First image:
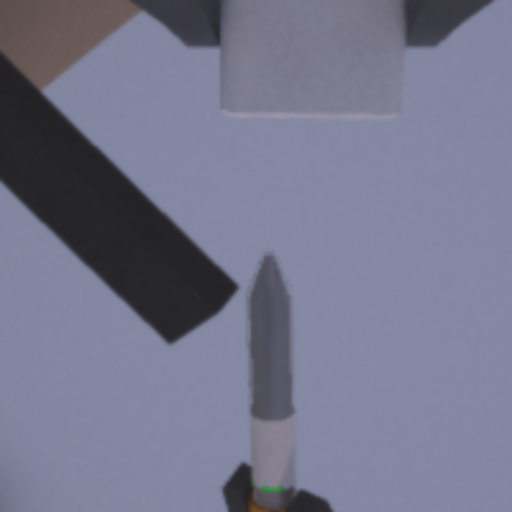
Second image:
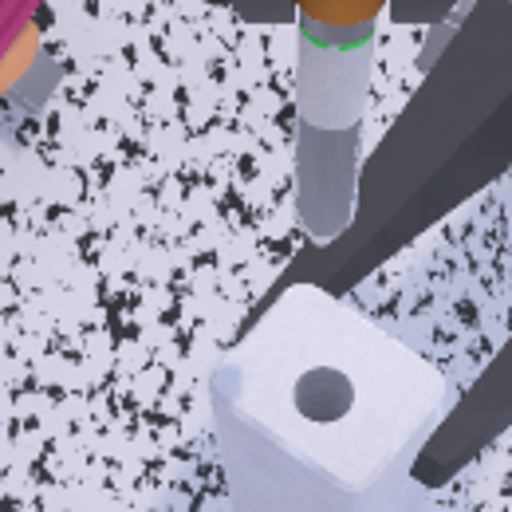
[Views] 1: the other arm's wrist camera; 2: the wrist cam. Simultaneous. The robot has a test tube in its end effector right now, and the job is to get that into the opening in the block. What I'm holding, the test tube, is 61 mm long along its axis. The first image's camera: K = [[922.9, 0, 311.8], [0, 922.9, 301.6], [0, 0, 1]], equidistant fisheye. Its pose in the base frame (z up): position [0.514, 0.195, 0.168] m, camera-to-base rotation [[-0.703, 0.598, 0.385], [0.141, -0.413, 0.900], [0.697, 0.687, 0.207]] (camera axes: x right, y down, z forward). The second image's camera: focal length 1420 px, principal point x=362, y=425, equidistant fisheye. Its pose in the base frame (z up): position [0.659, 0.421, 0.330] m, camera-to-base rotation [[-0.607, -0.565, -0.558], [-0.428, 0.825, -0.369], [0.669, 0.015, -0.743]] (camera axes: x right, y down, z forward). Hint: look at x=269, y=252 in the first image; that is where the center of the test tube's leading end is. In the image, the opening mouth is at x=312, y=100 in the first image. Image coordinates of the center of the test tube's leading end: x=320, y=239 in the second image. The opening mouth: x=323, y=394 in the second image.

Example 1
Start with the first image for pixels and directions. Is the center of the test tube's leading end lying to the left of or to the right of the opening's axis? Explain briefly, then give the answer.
Tip at x=269, y=252, opening at x=312, y=100
Gap along the axis ≈ 23.9 mm
Pushed straight in, it lands at x=270, y=111
Its miss has a component of 41.5 px to the left
Scale that way ≈ 6.17 px/mm
Offset = 41.5 / 6.17 = 6.7 mm
Answer: left

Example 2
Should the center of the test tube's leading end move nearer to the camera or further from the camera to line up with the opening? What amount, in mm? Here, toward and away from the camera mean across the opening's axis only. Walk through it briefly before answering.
The first image: tip at x=269, y=252, opening at x=312, y=100
The second image: tip at x=320, y=239, opening at x=323, y=394
Let g be the gap along the axis, d the offset away from the first image's camera, and s the offset to the right in the first image
s ≈ -6.7 mm
In the first image it looks 25.3 mm out along the axis: 0.98 g - 0.21 d = 25.3
In the second image it looks 20.2 mm out along the axis: 0.42 g - 0.74 d - 0.52 s = 20.2
Solving: g = 23.9 mm, d = -9.0 mm
Answer: further, 9.0 mm

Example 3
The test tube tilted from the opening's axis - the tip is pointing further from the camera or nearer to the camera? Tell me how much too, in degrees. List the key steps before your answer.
Tip at x=269, y=252
50 mm back along its center line: x=274, y=500
If it were straight, that would be at x=267, y=495
The difference has a component of 5.3 px nearer to the camera
At about 3.14 px/mm, that's 5.3 / 3.14 = 1.7 mm
Its back end leans asin(1.7 / 50) = 2° that way, so its tip points further from the camera
Answer: further, 2°

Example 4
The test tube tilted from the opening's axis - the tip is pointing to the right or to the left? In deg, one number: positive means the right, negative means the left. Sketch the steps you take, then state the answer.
Tip at x=269, y=252
50 mm back along its center line: x=274, y=500
If it were straight, that would be at x=267, y=495
The difference has a component of 7.5 px to the right
At about 5.24 px/mm, that's 7.5 / 5.24 = 1.4 mm
Its back end leans asin(1.4 / 50) = 2° that way, so its tip points to the left
Answer: -2
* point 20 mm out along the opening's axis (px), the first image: x=309, y=213
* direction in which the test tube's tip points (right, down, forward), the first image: [0.00, -0.92, -0.39]
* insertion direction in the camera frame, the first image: [0.03, -0.91, -0.42]
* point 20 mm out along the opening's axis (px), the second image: x=323, y=329
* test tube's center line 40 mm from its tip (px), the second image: x=335, y=45
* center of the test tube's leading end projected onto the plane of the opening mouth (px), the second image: x=321, y=324

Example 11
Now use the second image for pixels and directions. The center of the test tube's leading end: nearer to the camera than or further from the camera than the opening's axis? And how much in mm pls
further, 11.2 mm

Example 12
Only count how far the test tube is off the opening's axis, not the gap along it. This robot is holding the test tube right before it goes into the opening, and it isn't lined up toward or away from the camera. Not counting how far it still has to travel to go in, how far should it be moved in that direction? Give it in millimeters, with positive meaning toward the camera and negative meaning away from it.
+11.2 mm
